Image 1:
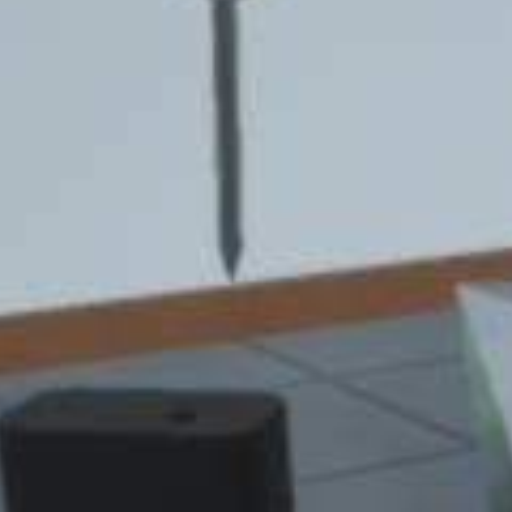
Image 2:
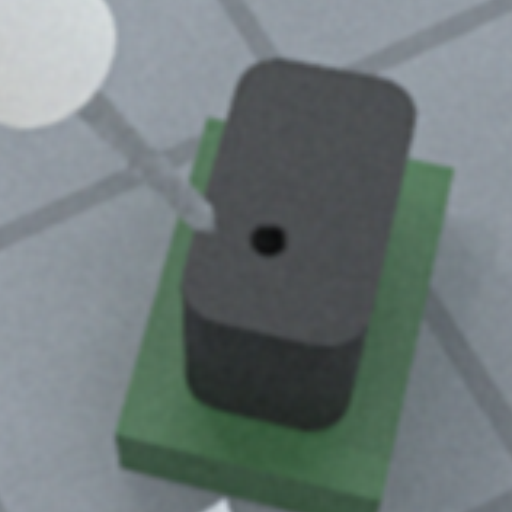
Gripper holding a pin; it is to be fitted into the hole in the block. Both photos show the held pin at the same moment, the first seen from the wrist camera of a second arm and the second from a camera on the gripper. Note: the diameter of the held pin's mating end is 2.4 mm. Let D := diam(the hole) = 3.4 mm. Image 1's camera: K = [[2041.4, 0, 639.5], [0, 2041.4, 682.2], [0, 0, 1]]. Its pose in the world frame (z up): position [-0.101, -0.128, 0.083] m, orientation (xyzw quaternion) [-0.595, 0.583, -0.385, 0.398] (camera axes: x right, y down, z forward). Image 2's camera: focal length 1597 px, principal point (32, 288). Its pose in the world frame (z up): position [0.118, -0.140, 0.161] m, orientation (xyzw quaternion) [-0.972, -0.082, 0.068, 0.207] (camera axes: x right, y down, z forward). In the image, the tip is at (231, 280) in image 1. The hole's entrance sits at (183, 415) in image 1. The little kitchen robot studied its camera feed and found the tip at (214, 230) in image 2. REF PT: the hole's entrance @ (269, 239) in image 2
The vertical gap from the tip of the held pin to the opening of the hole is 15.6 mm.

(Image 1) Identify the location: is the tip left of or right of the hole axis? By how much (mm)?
right, 6.3 mm

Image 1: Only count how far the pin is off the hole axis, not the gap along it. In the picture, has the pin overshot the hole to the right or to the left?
It has overshot to the right.

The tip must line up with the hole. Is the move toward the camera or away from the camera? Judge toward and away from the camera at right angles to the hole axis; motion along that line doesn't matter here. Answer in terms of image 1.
away

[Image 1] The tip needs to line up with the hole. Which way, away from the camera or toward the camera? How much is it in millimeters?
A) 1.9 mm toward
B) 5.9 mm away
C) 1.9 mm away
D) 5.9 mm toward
B

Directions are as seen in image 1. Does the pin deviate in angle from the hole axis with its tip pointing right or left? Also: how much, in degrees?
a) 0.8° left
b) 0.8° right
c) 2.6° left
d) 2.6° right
c

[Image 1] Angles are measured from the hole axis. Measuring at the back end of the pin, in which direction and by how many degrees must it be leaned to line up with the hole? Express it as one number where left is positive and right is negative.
+2.6°

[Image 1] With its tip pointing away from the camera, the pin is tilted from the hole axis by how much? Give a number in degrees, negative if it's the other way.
20.4

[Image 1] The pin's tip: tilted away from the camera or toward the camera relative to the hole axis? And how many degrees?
away, 20.4°
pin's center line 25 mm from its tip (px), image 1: (225, 54)
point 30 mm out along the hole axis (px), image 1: (156, 133)
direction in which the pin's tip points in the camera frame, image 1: [-0.11, 0.74, 0.67]
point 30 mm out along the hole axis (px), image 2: (283, 70)
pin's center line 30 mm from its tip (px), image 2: (66, 80)
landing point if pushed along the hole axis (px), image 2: (213, 304)
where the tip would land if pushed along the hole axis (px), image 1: (243, 426)

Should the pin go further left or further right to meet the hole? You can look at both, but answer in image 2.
right

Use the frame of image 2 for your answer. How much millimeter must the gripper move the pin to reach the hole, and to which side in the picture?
4.9 mm to the right
